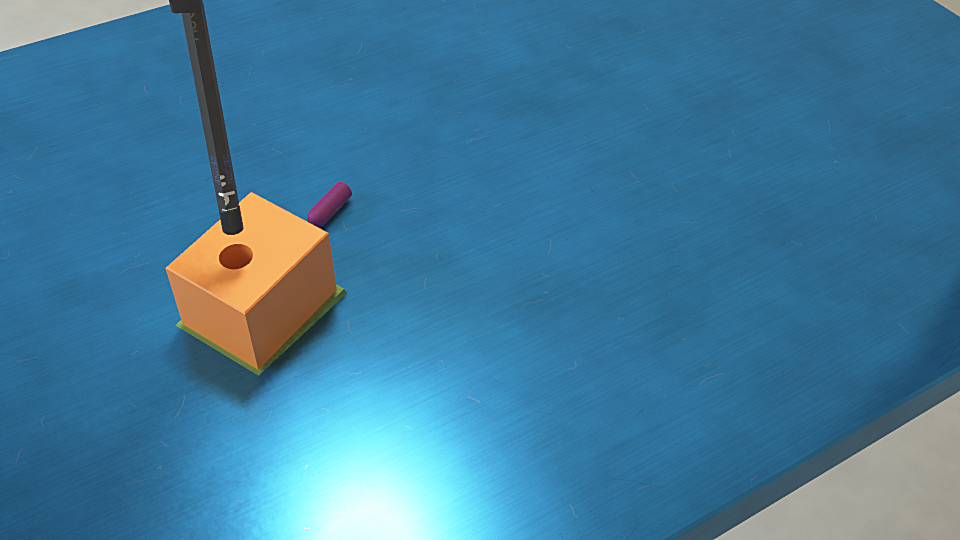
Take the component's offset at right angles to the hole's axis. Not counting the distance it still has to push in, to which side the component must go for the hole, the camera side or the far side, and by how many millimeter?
To the far side, 1.5 mm.
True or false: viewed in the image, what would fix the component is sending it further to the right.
False
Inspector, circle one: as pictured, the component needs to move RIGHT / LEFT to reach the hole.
Left
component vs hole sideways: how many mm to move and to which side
1.6 mm, left
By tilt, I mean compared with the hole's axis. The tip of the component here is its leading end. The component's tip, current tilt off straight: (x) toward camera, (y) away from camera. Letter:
x
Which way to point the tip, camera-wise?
Away from the camera.
